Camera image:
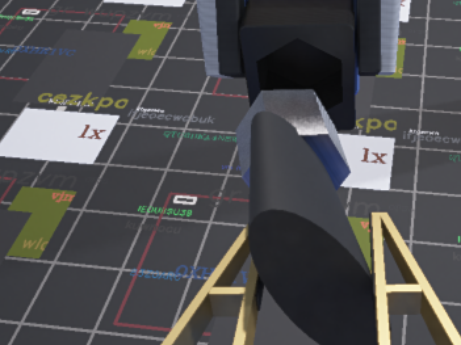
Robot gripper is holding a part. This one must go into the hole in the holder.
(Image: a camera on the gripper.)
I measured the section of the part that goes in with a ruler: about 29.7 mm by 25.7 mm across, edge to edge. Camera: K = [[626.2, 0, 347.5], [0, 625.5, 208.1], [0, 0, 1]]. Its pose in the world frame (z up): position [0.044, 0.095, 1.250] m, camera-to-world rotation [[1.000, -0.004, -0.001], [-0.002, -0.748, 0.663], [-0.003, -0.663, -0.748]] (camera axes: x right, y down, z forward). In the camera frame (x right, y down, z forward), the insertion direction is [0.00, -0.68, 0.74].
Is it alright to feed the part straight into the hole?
No. Tilt the part's tail end 11° left and 4° away from the camera, pivoting on its tip. Roll it 23° clockwise, as seen from its tail end. Move the part 3.1 mm right and 3.8 mm toward the camera. Then slide it straight in.
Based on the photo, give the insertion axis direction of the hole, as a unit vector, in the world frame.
[0.00, 0.99, -0.10]
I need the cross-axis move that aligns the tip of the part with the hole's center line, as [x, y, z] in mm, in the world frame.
[3.7, 0.3, 3.2]
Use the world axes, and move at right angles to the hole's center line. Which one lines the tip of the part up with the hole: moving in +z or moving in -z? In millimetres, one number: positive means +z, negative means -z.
+3.2
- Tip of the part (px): [285, 126]
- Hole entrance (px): [300, 82]
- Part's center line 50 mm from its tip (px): [313, 238]
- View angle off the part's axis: 33°
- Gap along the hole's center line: 19.5 mm
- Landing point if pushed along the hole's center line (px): [289, 91]
